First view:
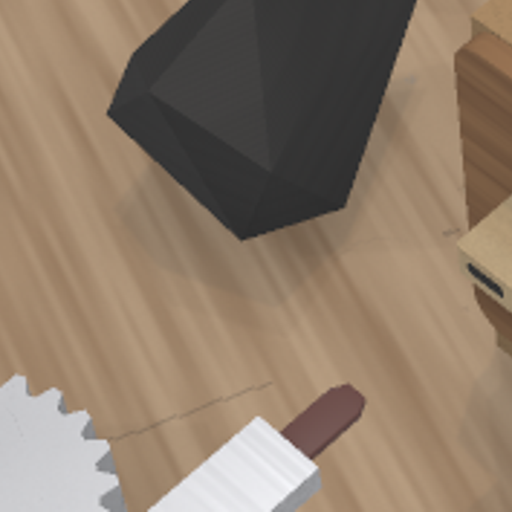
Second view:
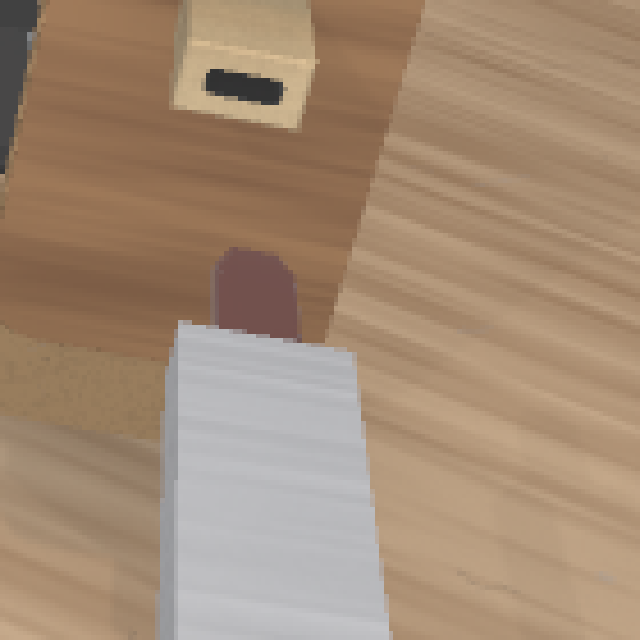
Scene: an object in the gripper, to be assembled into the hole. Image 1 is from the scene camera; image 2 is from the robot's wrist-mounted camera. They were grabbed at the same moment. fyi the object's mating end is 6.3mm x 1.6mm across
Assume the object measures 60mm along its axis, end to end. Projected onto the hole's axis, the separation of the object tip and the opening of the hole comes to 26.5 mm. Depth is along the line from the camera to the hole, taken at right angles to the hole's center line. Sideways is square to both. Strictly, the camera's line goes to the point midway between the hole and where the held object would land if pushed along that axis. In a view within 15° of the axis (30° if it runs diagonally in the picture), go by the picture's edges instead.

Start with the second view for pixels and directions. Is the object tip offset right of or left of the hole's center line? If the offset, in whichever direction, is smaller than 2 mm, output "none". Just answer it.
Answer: none
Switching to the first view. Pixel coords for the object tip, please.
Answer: [357, 392]
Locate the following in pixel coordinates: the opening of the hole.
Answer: [485, 280]
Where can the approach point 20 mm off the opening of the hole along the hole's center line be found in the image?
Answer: [389, 364]
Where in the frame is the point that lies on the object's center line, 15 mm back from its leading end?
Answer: [280, 459]
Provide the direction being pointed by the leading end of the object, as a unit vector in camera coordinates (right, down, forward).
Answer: [0.68, -0.53, 0.51]
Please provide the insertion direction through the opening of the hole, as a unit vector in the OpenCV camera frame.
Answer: [0.68, -0.53, 0.51]
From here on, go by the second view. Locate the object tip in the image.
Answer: [252, 256]
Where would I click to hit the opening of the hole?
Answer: [244, 87]
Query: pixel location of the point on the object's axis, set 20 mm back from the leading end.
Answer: [261, 430]
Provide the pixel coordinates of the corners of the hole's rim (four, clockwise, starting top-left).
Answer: [208, 68], [285, 82], [278, 106], [202, 91]
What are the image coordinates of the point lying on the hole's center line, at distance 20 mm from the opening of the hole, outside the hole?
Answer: [250, 209]
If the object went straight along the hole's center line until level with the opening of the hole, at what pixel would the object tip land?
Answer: [244, 87]
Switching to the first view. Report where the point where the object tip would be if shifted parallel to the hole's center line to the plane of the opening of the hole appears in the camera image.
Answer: [485, 280]
